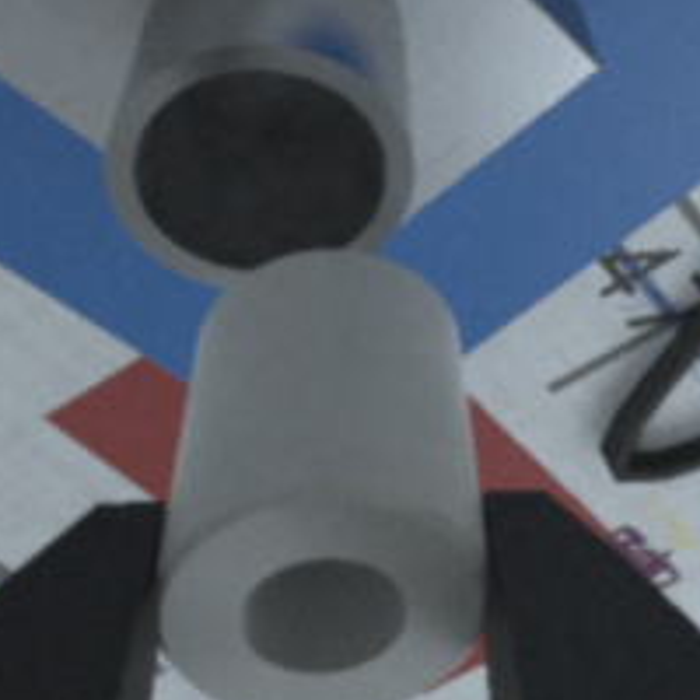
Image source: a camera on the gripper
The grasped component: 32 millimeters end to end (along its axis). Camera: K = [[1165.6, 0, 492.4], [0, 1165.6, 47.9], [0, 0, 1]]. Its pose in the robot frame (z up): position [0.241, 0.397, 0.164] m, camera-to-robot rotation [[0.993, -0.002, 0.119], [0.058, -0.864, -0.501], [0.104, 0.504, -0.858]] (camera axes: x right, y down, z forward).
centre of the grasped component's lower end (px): x=330, y=358
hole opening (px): x=262, y=176
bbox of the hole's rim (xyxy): [133, 70, 386, 271]
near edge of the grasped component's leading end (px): x=338, y=250
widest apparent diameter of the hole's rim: 254 px
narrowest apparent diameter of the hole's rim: 201 px
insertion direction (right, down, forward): [-0.10, -0.50, 0.86]
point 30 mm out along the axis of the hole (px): x=240, y=372
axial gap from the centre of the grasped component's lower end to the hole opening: 18.2 mm
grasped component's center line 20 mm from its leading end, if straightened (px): x=326, y=519
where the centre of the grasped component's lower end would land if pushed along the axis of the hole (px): x=332, y=246

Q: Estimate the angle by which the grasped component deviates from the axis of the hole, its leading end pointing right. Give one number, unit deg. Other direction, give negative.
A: 0

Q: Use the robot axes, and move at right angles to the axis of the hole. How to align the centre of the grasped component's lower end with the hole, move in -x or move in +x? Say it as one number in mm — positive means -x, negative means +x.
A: 7.8

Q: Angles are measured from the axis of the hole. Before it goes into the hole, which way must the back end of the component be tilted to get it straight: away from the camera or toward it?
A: The back end must be tilted 5° away from the camera.

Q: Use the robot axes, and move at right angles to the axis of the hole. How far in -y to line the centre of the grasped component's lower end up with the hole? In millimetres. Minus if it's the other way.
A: -10.4

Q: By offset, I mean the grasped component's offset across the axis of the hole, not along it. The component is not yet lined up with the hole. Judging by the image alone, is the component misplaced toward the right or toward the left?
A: Toward the right

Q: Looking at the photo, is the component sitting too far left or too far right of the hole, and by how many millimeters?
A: Too far right, 8.6 mm

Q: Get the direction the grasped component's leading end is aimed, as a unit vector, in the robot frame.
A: [0.00, -0.09, -1.00]

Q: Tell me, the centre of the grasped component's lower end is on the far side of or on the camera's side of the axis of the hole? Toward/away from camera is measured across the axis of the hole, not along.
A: far side

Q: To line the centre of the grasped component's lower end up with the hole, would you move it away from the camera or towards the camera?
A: towards
